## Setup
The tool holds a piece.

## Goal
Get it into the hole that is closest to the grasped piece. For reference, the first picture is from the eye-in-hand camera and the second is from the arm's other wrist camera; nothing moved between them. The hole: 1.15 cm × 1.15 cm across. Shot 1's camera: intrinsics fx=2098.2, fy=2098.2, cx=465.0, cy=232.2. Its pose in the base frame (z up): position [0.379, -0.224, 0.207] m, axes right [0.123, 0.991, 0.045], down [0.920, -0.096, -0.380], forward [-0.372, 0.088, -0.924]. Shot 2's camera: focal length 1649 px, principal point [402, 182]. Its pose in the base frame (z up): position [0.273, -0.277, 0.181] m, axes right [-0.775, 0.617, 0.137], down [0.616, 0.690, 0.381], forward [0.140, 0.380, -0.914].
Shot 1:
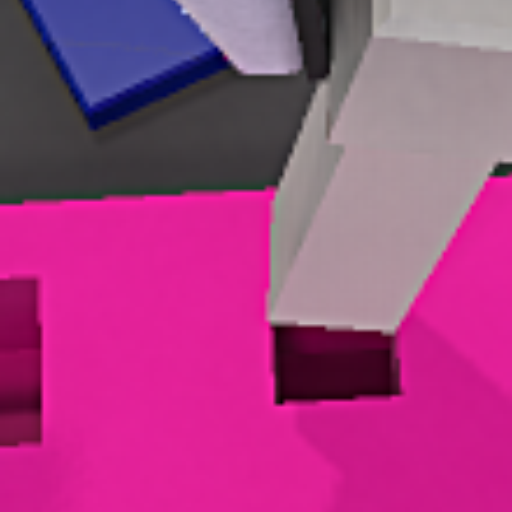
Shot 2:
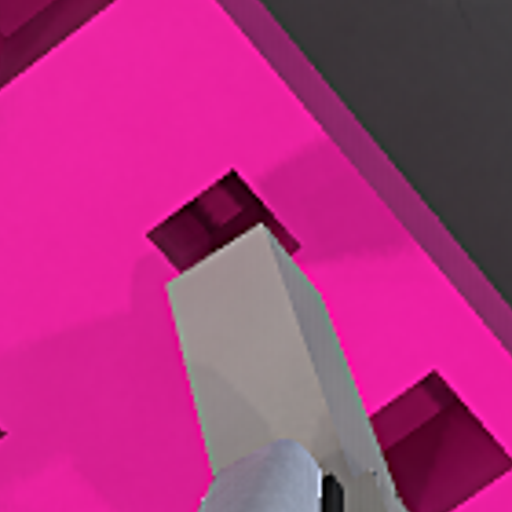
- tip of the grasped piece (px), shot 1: [332, 268]
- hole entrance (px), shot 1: [334, 340]
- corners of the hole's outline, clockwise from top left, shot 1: [268, 285], [393, 278], [402, 396], [274, 404]
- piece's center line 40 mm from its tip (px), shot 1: [440, 49]
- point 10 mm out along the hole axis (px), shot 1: [333, 302]
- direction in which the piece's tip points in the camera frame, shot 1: [-0.24, 0.39, 0.89]
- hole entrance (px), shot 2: [224, 241]
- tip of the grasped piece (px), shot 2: [244, 290]
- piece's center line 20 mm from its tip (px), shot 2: [286, 421]
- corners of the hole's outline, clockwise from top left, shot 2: [145, 234], [233, 168], [302, 247], [215, 311]
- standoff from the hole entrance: 13.7 mm
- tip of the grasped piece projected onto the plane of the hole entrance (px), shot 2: [238, 231]
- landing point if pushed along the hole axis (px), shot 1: [334, 322]
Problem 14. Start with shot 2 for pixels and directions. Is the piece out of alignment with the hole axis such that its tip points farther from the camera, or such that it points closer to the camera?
closer
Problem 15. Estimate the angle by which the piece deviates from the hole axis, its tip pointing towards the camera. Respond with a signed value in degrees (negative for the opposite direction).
9
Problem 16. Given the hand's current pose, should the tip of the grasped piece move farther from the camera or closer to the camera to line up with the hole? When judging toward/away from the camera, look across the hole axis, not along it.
farther
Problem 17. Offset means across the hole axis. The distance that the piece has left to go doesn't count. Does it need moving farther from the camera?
Yes.
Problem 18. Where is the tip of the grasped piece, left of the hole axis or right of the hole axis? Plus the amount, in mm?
right, 1.5 mm
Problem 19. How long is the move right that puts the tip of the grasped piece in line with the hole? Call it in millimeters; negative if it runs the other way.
-1.5
